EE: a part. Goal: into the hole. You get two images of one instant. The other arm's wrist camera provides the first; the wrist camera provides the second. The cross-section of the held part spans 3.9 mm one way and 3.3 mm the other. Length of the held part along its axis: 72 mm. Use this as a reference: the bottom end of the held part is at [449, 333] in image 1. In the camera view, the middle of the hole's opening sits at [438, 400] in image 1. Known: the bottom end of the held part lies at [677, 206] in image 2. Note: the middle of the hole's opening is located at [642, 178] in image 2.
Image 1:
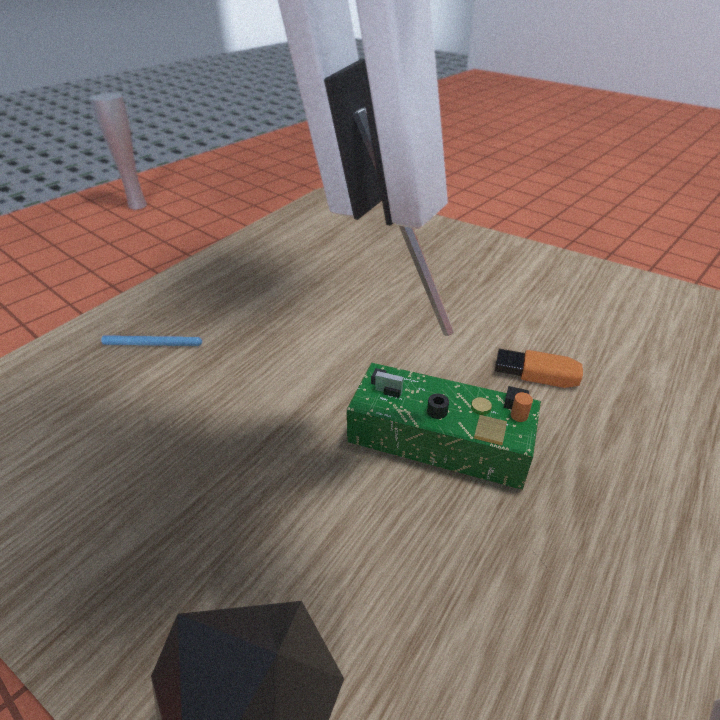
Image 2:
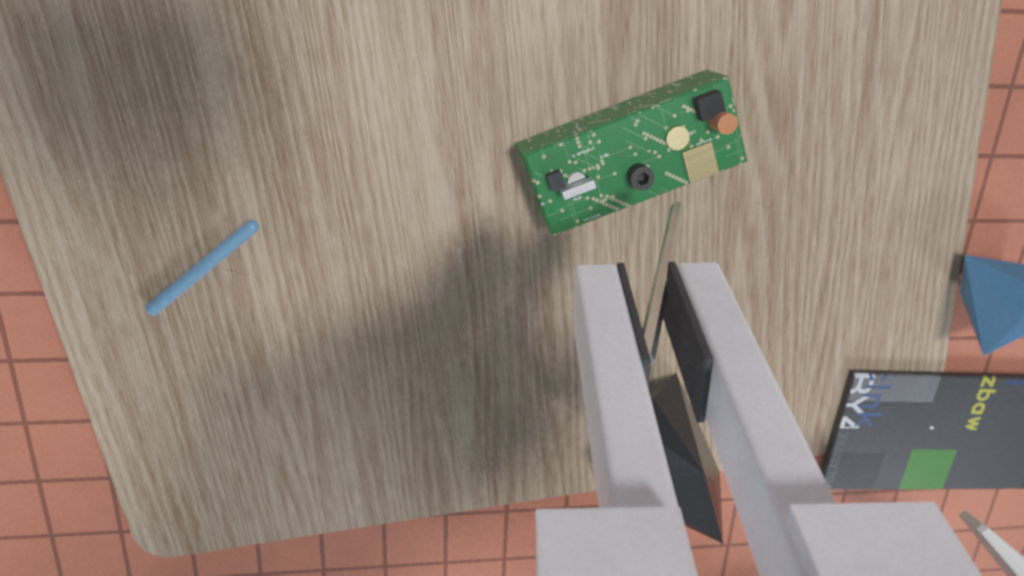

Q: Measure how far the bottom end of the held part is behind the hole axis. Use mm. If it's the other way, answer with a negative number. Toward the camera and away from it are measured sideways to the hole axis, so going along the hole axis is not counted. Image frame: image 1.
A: 0
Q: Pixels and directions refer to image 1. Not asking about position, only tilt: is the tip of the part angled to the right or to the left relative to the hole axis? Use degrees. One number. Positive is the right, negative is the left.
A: 25
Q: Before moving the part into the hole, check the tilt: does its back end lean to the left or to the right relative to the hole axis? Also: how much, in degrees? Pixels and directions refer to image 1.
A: 25 degrees left
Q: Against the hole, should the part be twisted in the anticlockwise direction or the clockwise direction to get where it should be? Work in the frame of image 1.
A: anticlockwise
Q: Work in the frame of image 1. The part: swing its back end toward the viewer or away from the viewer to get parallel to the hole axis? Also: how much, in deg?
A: 3 degrees toward
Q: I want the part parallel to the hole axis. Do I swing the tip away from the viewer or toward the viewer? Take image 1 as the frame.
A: away
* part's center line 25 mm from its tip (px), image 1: [422, 267]
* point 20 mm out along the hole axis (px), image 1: [444, 358]
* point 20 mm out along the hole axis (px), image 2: [662, 196]
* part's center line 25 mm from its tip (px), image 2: [668, 249]
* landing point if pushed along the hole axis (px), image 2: [645, 178]
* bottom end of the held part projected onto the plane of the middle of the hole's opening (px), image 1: [440, 401]
